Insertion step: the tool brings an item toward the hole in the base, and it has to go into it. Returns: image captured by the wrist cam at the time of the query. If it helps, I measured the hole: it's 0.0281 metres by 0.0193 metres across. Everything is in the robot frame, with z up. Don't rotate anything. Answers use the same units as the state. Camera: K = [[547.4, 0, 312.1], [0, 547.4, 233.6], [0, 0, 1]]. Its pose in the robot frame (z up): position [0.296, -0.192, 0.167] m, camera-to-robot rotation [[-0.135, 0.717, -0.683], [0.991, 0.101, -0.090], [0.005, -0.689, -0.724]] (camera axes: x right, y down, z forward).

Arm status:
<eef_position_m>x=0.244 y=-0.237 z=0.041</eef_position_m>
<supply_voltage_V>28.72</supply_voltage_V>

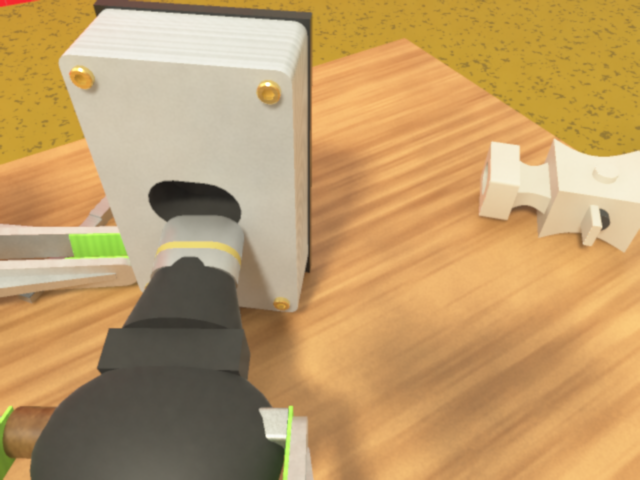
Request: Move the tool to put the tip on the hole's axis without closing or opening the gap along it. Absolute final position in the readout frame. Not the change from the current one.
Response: x=0.244 y=-0.239 z=0.050
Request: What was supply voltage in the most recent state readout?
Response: 28.72 V
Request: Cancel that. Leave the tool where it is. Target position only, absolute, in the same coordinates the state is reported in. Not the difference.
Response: x=0.244 y=-0.237 z=0.041
